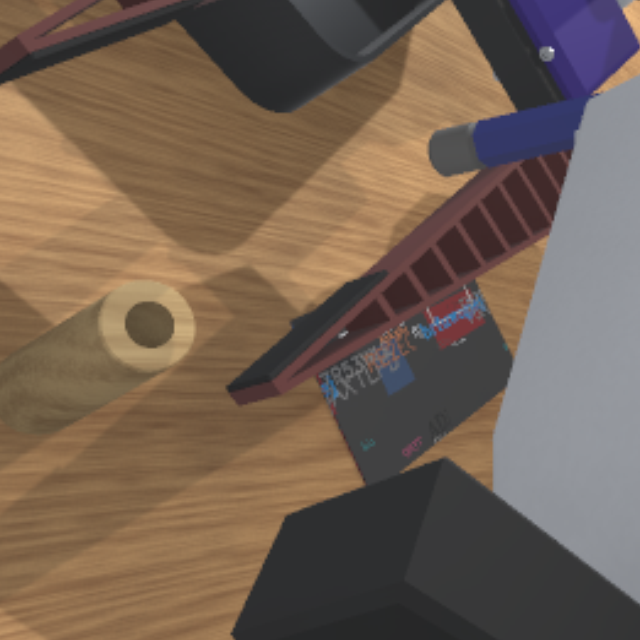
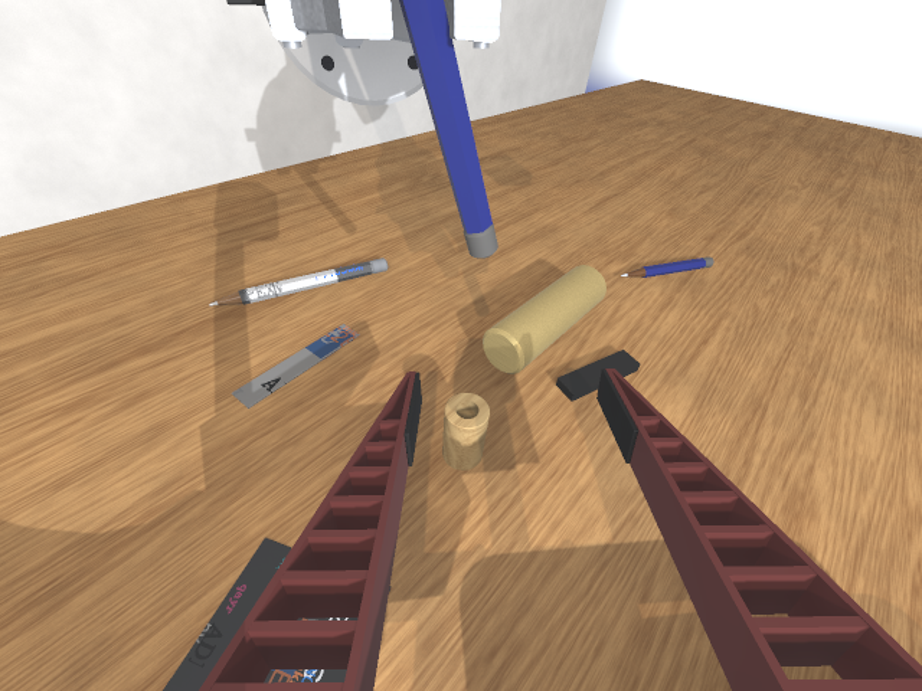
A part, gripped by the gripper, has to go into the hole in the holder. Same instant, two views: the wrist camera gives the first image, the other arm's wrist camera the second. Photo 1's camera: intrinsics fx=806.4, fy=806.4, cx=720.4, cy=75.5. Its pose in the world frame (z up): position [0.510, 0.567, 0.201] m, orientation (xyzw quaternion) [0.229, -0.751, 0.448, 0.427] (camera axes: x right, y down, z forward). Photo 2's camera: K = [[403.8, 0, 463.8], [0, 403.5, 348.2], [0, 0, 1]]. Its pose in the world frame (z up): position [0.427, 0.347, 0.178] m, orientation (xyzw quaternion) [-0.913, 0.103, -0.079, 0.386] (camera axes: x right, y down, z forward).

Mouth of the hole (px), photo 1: (150, 324)
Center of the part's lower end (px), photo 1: (437, 154)
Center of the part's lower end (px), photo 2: (484, 251)
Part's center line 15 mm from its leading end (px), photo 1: (516, 136)
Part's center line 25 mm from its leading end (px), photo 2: (463, 168)
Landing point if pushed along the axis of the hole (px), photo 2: (466, 410)
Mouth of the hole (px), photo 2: (467, 409)
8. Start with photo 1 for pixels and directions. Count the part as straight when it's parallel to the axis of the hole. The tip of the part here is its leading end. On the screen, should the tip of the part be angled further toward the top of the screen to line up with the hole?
No
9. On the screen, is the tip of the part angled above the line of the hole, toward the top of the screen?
Yes
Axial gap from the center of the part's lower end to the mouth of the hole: 75.2 mm
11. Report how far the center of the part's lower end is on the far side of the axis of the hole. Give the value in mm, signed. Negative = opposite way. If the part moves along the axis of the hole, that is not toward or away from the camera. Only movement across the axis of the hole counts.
0.4
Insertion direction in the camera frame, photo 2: [-0.06, 0.72, 0.69]
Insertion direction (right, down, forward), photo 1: [-0.85, 0.48, 0.23]
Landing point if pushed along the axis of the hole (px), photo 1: (152, 324)
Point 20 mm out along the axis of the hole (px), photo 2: (470, 377)
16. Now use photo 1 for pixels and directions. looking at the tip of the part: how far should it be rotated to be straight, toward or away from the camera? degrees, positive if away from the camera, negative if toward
+6°
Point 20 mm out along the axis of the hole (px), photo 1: (219, 282)
